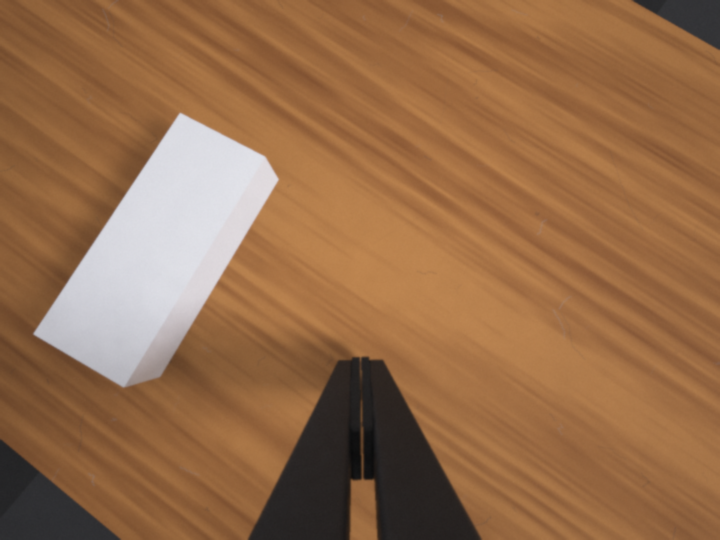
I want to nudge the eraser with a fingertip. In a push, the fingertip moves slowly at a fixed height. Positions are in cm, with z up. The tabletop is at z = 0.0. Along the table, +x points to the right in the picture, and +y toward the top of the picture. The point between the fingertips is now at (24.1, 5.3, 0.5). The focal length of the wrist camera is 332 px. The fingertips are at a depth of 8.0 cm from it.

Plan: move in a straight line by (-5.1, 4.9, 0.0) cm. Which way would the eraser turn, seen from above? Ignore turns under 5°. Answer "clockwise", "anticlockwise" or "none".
anticlockwise

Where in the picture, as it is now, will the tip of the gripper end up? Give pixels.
(166, 182)
